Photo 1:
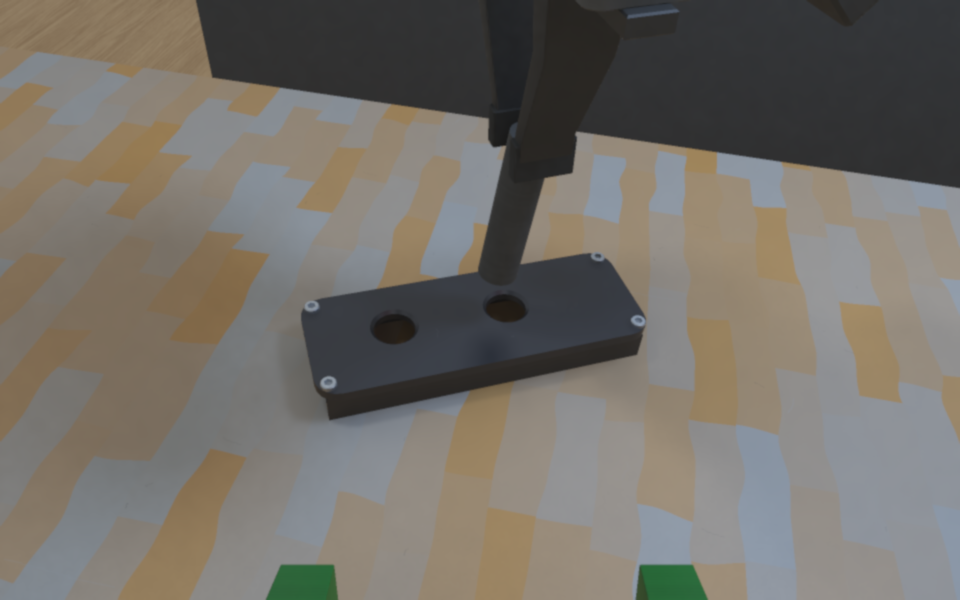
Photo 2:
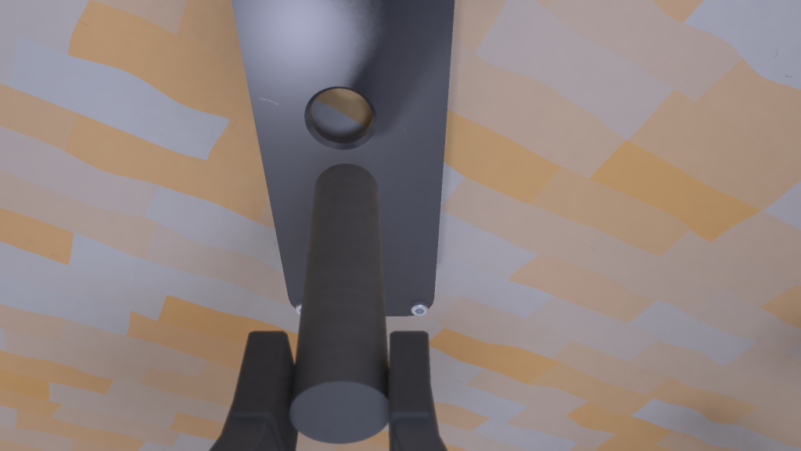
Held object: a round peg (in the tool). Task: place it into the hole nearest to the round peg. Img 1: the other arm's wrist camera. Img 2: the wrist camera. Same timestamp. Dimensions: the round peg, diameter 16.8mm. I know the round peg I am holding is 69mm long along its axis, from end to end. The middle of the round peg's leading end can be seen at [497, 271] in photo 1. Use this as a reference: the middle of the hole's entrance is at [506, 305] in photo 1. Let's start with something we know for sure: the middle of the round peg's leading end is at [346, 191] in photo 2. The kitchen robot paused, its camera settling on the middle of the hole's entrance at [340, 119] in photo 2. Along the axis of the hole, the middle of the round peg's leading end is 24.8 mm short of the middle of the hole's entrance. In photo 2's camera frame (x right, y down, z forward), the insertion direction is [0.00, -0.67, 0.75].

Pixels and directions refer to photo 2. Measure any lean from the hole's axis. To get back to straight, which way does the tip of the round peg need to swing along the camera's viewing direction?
Toward the camera

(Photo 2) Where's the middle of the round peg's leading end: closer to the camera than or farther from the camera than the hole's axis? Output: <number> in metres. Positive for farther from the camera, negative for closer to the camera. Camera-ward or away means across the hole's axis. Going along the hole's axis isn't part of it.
0.0062

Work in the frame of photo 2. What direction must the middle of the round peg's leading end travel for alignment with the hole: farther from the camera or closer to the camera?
closer
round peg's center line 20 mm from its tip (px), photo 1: [506, 236]
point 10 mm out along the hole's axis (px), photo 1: [507, 289]
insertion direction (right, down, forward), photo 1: [-0.06, 0.71, 0.70]
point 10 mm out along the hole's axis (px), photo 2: [338, 138]
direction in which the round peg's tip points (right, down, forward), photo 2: [-0.06, -0.59, 0.81]
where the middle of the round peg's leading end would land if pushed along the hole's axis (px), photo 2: [352, 139]
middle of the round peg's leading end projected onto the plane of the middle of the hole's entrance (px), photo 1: [493, 313]
